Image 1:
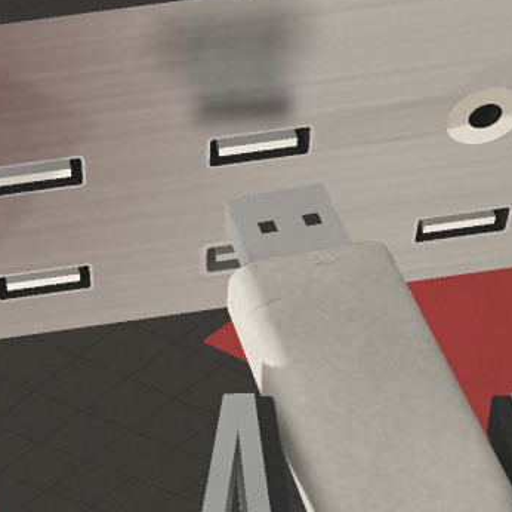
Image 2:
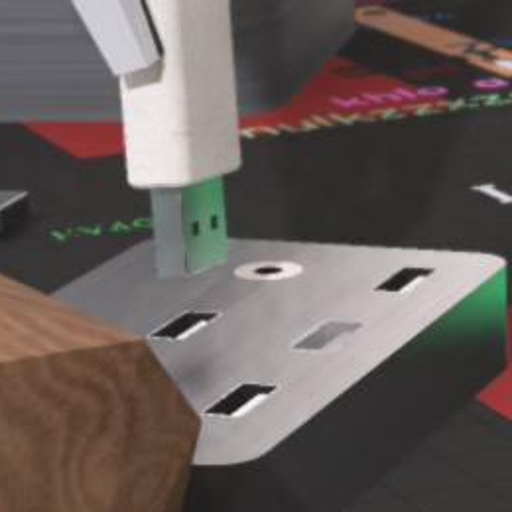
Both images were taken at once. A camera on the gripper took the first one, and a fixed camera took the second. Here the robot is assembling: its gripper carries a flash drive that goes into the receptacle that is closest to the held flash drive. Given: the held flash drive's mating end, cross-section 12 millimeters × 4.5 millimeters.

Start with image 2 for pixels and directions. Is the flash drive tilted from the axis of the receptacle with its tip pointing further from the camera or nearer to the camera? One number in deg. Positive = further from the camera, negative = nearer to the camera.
-6
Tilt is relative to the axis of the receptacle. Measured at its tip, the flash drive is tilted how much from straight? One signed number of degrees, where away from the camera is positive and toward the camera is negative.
-6°
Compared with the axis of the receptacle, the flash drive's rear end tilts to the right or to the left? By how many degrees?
1° left
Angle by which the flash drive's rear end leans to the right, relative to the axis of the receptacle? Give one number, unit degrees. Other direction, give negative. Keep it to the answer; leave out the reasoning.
-1
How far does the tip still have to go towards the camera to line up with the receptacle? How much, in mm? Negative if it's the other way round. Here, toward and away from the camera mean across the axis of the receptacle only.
-0.8
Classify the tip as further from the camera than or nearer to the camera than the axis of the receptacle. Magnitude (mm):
0.8 mm nearer
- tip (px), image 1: (273, 203)
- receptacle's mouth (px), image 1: (259, 146)
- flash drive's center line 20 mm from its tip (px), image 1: (330, 329)
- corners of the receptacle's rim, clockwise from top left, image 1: (210, 139), (310, 126), (308, 153), (209, 166)
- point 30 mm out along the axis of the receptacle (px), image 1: (321, 347)
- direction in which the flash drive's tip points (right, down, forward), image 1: [-0.20, -0.65, 0.73]
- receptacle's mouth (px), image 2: (184, 325)
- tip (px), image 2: (193, 268)
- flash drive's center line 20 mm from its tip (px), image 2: (181, 115)
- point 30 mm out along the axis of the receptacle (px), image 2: (172, 100)
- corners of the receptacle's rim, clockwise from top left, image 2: (148, 336), (187, 311), (220, 313), (181, 339)
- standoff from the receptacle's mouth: 7.8 mm
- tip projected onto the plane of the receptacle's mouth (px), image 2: (196, 326)
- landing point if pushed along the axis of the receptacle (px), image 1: (258, 156)
